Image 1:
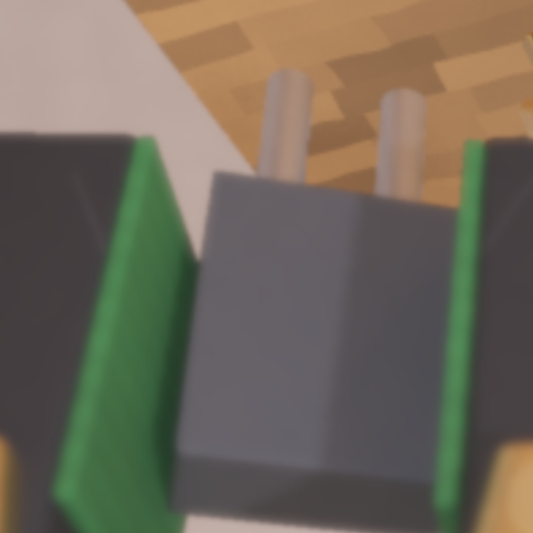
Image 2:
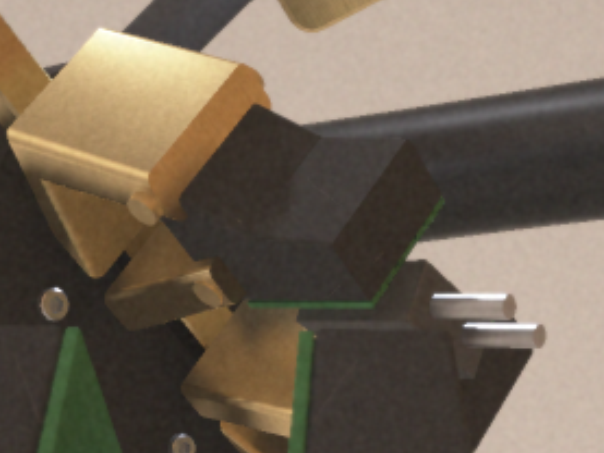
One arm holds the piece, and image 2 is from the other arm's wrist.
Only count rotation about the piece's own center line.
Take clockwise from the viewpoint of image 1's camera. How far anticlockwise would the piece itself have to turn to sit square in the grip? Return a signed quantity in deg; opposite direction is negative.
17
